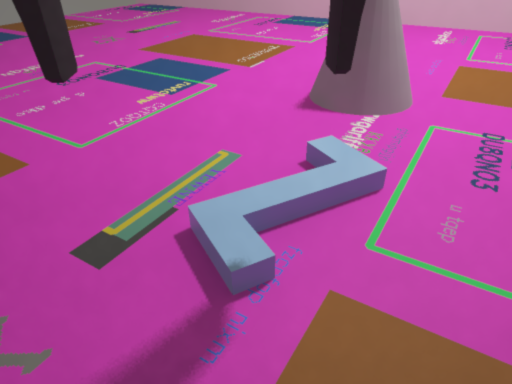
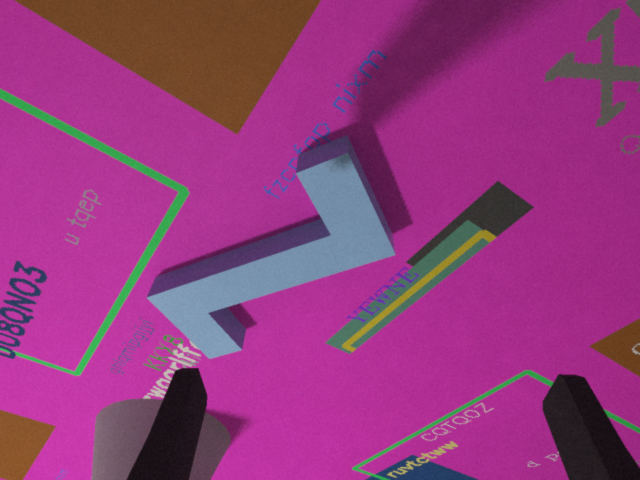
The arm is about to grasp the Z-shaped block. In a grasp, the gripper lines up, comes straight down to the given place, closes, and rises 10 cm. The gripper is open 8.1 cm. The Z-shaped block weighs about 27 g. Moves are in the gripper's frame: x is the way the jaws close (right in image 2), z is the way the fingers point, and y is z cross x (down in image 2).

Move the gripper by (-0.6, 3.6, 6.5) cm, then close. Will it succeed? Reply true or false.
false
